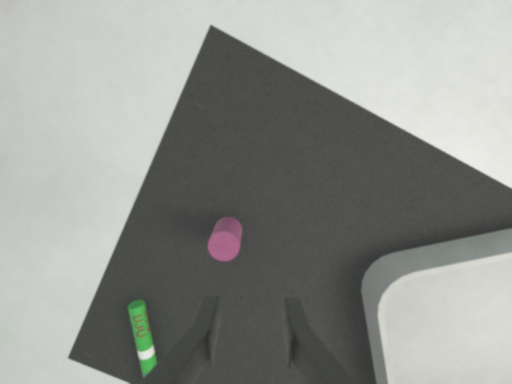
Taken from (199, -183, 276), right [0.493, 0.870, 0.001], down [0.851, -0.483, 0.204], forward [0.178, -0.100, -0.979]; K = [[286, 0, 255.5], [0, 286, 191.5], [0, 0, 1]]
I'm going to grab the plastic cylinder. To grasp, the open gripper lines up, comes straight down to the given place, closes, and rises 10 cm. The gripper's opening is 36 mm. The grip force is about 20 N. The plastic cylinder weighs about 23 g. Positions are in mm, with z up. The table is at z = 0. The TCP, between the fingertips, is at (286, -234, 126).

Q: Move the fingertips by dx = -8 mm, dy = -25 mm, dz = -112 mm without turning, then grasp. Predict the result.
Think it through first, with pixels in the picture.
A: Open fingertips: (208, 244) and (245, 245)
Their height above the table: 14 mm
Way in: clear.
The fingers overlap it by 29 mm from their tips.
Width at the pads: 26 mm
Once gripped, the pads press on it about 10° from head-on.
Weight: about 23 g
Center of mass: (226, 237), 9 mm horizontally from the middle of where it's gripped
The pads can hold that.
Answer: It's held firmly, and lifts cleanly.

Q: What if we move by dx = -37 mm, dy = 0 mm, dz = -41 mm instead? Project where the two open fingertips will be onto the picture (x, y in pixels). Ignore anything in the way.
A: (200, 232) and (251, 233)

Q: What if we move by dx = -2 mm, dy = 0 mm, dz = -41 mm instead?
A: (226, 272) and (276, 274)
